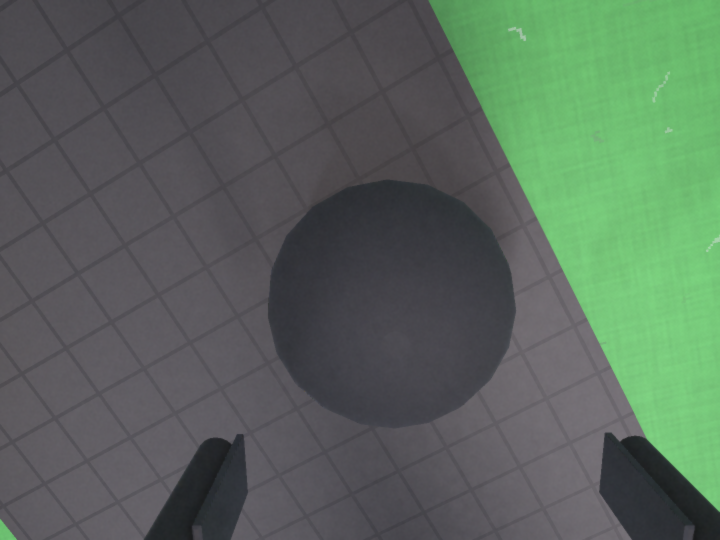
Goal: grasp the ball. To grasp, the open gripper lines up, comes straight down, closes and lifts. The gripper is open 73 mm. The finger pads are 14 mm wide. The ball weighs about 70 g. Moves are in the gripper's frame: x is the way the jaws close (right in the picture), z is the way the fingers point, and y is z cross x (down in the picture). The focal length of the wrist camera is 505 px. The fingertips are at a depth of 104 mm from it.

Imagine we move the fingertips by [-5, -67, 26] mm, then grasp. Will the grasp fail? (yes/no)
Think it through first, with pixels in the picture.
Open fingertips: [231, 136] and [551, 130]
Their height above the table: 34 mm
Way in: clear.
Between the pads: nothing. They close 4 mm to the side of it.
Answer: yes
